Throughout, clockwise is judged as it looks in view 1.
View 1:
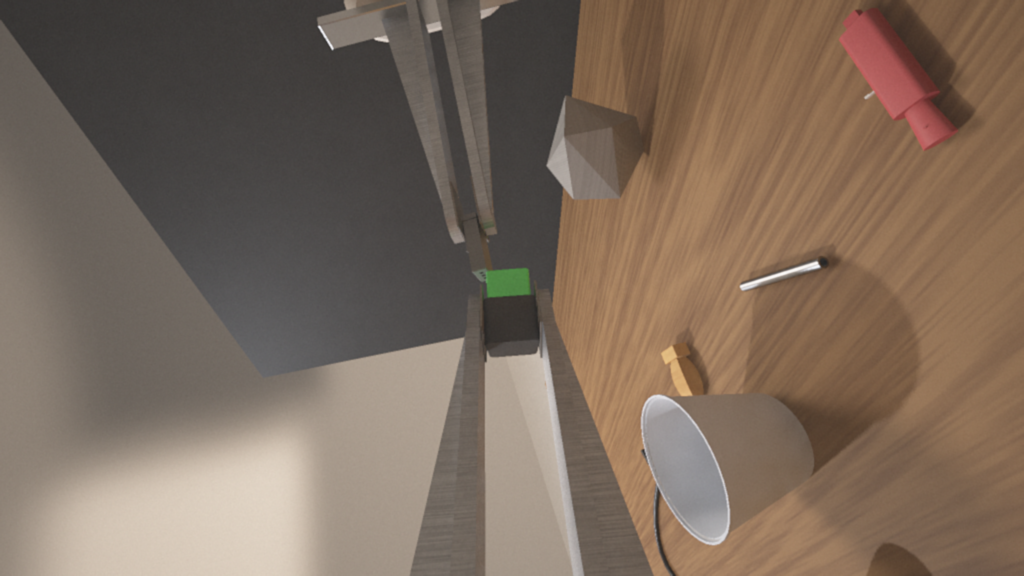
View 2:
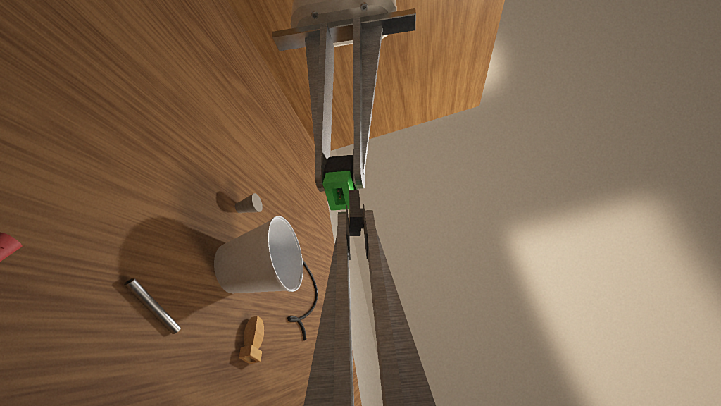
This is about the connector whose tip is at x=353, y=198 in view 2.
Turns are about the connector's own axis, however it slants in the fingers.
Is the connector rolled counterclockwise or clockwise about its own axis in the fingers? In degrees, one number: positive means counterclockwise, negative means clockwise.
6

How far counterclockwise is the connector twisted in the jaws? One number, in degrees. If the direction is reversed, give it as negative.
6
